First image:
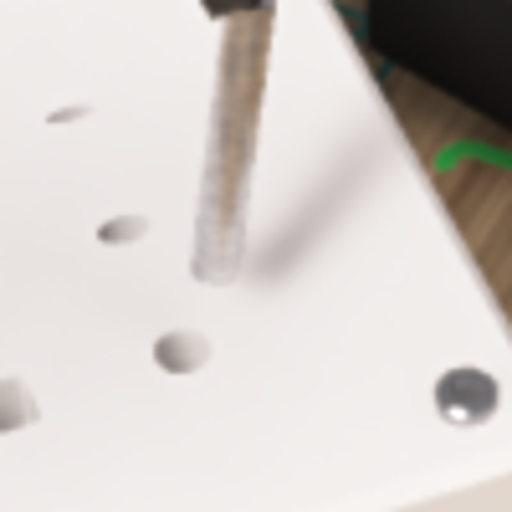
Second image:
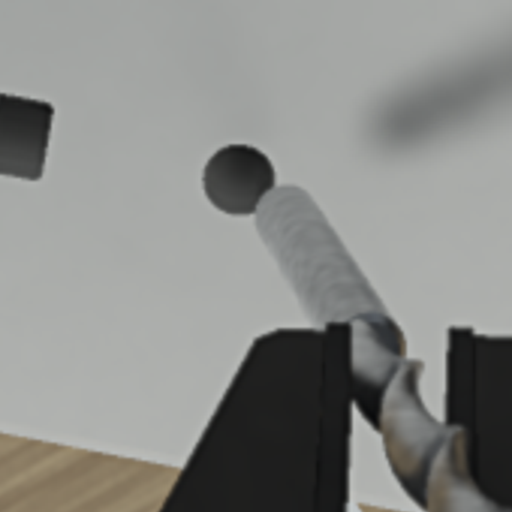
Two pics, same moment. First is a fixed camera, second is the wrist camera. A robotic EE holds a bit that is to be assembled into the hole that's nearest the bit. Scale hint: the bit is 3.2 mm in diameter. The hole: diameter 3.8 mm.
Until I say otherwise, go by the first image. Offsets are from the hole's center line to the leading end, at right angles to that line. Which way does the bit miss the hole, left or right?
right

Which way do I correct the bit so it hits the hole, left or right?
left

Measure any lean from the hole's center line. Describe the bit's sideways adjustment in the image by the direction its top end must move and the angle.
Left, 9°

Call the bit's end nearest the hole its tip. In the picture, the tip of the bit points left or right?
left

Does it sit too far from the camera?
Yes.

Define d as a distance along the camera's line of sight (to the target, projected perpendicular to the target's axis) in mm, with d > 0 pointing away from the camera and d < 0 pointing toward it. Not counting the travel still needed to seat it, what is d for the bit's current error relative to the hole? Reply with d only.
1.3

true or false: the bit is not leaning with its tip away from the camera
true

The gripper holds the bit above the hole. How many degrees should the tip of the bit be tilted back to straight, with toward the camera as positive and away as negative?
-9°
